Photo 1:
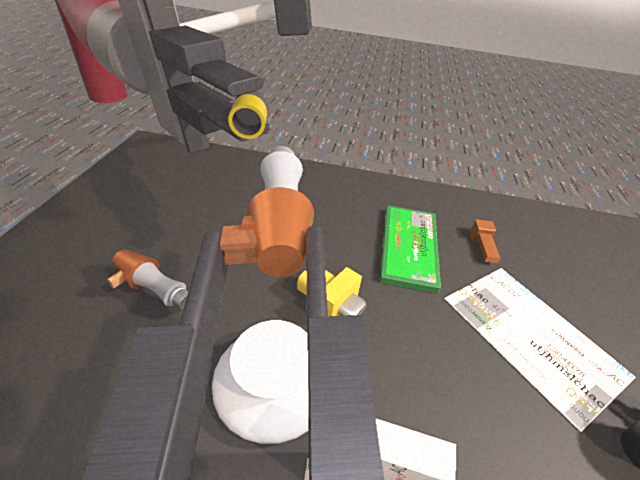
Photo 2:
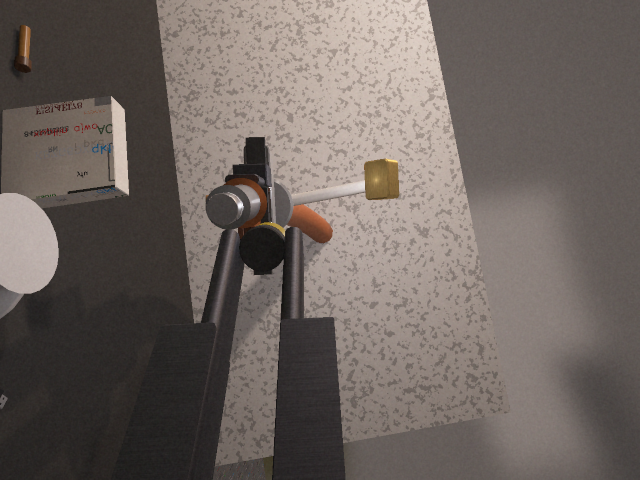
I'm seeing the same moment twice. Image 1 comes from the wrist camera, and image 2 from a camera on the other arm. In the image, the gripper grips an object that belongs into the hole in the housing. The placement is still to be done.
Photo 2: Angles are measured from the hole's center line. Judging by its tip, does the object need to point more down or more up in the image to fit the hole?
up

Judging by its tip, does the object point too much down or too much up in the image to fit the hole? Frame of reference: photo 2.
down

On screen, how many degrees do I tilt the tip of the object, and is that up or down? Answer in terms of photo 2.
2.0°, up

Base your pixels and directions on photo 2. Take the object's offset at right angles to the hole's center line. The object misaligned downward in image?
No

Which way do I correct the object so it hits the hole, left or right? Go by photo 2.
right

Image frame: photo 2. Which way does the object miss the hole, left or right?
left

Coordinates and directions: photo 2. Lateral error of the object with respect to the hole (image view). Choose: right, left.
Left
